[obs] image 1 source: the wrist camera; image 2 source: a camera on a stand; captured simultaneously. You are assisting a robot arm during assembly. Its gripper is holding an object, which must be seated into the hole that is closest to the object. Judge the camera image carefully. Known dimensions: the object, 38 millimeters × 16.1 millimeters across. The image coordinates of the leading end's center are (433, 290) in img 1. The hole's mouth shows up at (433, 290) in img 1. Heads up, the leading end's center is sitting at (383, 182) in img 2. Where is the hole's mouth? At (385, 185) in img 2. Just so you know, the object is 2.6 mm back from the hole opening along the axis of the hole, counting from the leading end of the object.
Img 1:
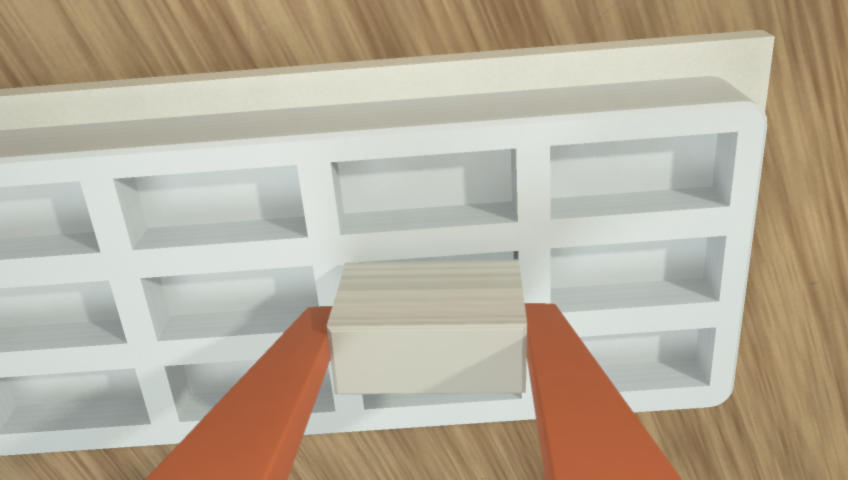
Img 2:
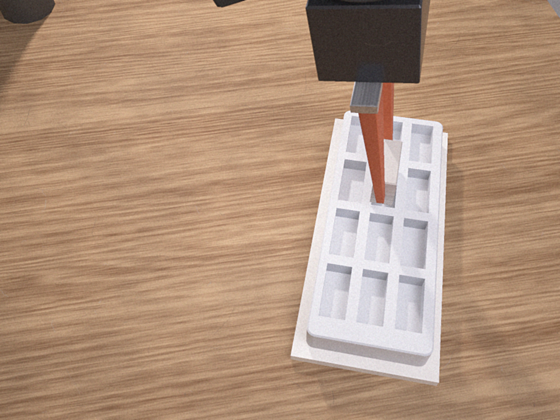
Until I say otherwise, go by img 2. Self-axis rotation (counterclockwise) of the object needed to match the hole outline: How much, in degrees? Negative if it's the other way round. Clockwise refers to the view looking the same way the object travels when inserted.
2
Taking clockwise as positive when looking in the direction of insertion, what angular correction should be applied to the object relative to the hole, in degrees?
-2°
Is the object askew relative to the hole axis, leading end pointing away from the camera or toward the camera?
away
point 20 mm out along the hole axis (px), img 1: (436, 339)
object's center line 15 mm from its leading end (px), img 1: (430, 326)
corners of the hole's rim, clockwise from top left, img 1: (344, 263), (518, 250), (520, 315), (352, 327)
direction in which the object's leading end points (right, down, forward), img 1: [0.05, -0.44, 0.90]
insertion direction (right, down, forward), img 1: [-0.01, -0.45, 0.89]
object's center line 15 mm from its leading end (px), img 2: (386, 171)
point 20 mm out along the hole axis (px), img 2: (389, 168)
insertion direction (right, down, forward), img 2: [0.02, 0.56, 0.83]
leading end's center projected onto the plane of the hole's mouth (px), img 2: (383, 185)
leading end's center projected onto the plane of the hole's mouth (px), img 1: (432, 285)
